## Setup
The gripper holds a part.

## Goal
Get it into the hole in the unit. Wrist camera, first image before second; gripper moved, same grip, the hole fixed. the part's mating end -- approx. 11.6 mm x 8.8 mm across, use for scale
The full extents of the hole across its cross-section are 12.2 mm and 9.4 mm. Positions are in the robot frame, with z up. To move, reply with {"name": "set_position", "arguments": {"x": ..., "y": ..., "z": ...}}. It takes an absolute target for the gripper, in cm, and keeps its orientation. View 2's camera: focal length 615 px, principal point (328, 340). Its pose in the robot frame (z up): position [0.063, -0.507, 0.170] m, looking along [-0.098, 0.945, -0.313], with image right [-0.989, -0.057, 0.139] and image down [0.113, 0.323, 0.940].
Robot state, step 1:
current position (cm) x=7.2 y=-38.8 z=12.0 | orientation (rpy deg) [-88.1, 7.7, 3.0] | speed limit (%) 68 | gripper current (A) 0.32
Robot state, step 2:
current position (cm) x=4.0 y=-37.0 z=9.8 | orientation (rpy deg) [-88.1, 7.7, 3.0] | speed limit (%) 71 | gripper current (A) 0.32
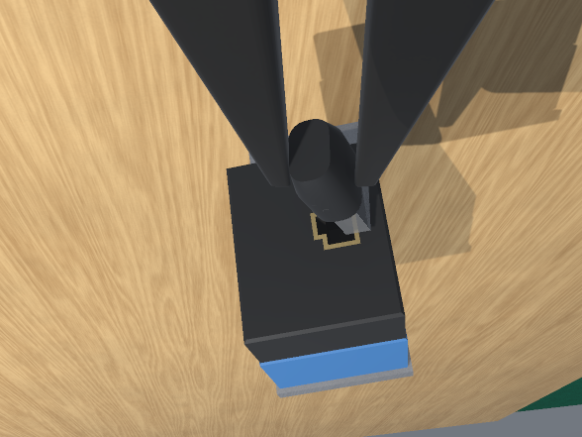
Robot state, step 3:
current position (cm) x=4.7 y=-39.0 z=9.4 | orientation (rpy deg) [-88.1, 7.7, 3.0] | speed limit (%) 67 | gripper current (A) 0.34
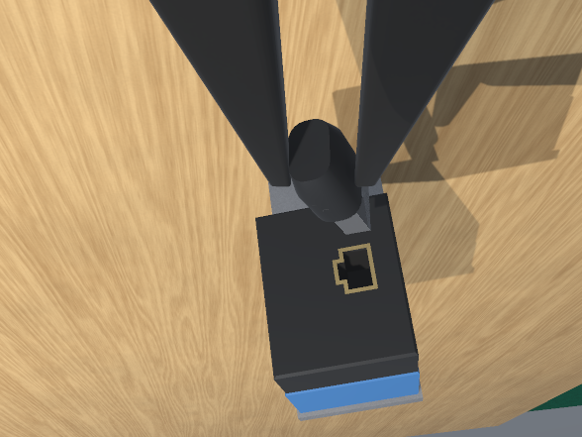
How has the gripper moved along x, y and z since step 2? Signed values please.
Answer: x=0.7 y=-2.0 z=-0.4
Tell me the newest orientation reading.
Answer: [-88.1, 7.7, 3.0]
